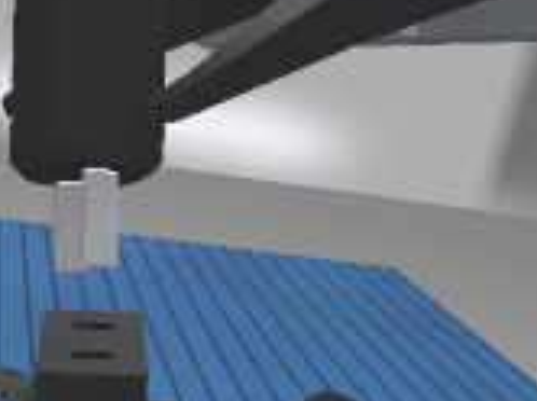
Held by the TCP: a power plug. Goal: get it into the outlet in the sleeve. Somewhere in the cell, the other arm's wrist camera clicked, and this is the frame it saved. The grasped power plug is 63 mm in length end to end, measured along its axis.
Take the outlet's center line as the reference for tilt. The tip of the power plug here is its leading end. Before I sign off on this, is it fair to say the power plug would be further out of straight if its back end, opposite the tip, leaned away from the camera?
Yes
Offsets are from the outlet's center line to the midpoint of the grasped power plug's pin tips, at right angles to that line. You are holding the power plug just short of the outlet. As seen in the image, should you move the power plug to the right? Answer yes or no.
Yes
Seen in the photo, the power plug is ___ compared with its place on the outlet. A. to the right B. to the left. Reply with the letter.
B
